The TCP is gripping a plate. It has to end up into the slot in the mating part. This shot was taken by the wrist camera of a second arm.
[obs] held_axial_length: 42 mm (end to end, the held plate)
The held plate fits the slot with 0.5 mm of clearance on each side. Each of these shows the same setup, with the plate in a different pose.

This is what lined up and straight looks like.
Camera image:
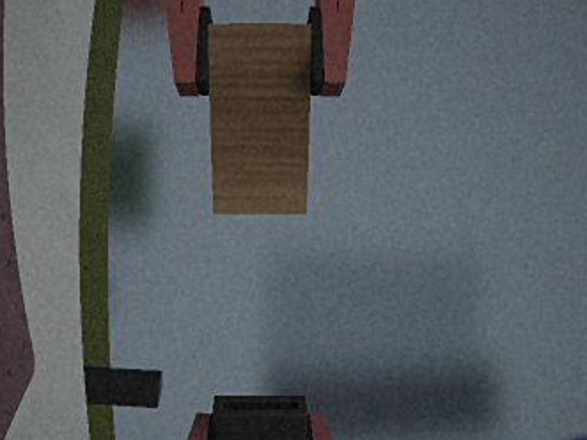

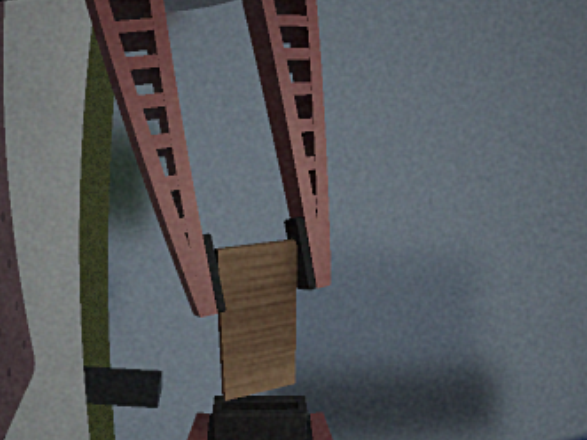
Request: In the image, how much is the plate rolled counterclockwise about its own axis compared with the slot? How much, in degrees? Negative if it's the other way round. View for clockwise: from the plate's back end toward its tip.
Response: 24

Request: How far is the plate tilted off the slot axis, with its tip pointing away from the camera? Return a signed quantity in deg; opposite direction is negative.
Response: -10

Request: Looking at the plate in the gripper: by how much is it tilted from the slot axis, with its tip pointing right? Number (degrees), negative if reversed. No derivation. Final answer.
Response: 1

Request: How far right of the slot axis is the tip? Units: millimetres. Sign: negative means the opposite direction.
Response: 0

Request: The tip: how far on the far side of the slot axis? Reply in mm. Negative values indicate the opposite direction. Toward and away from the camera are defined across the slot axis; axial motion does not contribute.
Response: -2
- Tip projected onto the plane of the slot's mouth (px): [259, 409]

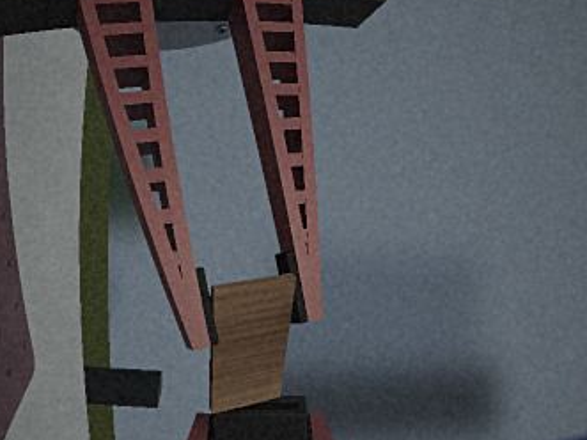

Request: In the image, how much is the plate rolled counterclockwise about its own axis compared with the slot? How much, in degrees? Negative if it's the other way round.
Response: 23

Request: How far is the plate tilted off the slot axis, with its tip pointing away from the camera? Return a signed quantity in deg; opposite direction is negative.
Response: 3

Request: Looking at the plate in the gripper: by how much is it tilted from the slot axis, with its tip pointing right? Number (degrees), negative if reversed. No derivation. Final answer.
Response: -4

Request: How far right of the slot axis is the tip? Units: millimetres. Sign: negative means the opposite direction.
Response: -4

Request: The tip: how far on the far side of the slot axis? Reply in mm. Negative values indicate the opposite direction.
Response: 0
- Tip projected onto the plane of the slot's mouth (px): [245, 404]
